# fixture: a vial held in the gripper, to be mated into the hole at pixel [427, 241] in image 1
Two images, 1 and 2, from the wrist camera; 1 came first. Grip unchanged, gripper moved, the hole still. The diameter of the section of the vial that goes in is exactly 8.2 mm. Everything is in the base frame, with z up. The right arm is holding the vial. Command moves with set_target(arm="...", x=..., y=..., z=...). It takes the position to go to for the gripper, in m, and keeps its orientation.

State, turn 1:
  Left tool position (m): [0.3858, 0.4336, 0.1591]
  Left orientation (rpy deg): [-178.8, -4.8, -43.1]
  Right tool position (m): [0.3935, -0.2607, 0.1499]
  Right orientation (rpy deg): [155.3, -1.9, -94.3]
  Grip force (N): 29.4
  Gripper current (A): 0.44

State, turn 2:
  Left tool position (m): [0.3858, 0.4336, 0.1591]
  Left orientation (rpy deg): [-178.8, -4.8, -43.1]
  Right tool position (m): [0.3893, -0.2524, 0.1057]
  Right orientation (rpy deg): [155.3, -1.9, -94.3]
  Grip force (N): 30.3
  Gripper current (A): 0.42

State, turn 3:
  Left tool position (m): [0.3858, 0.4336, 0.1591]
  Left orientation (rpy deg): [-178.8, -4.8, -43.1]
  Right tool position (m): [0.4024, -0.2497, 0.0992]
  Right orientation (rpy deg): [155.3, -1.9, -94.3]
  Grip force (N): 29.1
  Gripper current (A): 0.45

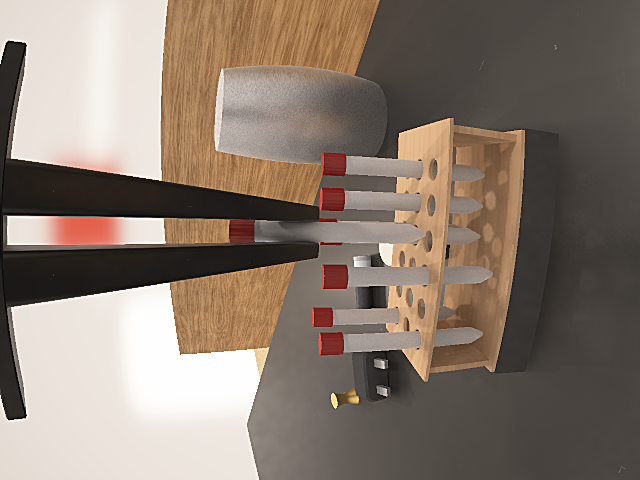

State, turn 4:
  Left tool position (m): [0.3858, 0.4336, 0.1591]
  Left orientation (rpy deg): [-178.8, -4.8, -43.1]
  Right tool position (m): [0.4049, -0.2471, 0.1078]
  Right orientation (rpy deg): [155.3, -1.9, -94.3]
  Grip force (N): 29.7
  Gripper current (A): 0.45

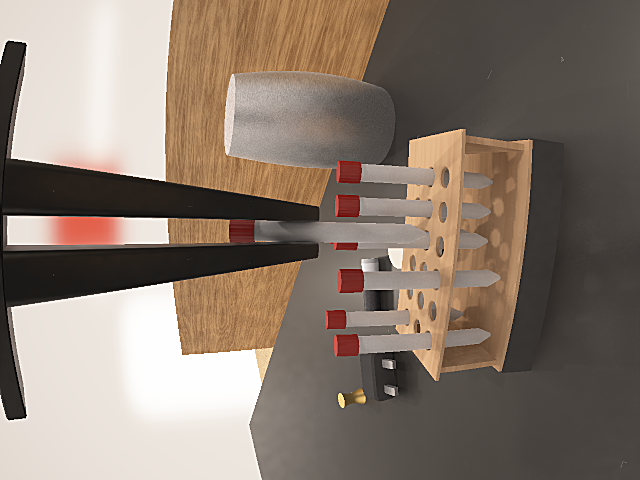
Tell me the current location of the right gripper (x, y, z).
[0.4049, -0.2471, 0.1078]

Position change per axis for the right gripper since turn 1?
[0.0114, 0.0136, -0.0421]

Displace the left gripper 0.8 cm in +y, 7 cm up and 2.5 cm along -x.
set_target(arm="left", x=0.3608, y=0.4416, z=0.2291)

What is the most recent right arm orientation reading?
[155.3, -1.9, -94.3]
